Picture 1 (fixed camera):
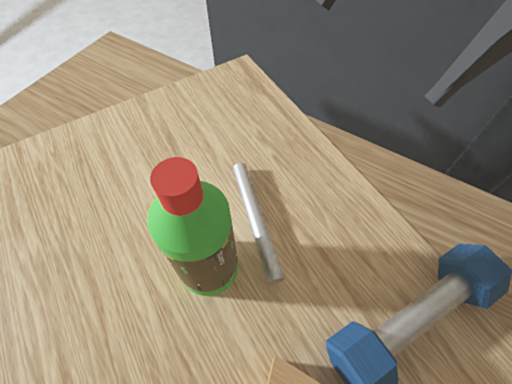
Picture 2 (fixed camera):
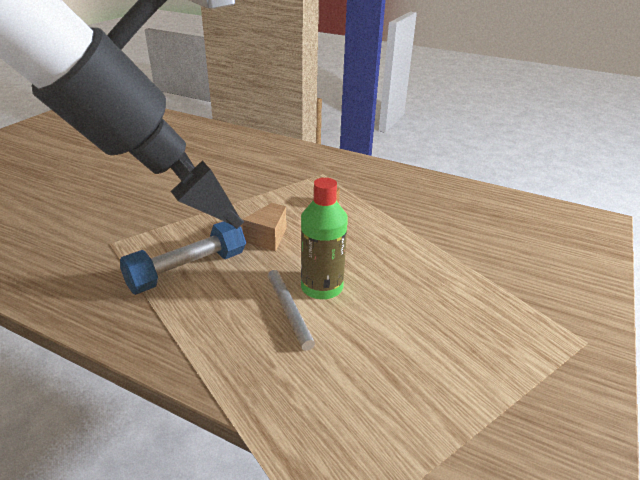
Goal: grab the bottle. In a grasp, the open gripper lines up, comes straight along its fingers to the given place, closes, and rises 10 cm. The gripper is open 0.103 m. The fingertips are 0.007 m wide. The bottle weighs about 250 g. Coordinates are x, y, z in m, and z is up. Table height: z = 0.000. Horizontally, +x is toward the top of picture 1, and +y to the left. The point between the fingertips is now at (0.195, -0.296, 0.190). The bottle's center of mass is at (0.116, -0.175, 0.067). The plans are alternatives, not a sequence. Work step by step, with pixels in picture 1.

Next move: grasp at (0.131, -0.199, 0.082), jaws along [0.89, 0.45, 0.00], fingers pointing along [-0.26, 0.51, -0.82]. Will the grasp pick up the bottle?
Open fingertips: (203, 170) and (255, 270)
Their height above the table: 0.082 m
Way in: clear.
The fingers overlap it by 0.007 m from their tips.
They only catch its edge, so the first finger pushes it aside.
Answer: No

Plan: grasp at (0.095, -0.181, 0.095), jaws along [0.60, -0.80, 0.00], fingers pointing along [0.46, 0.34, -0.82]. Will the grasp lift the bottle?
Open fingertips: (133, 293) and (255, 212)
Their height above the table: 0.095 m
Way in: clear.
The fingers overlap it by 0.020 m from their tips.
They meet a corner or a slope.
That's too steep for friction to hold.
Answer: No.
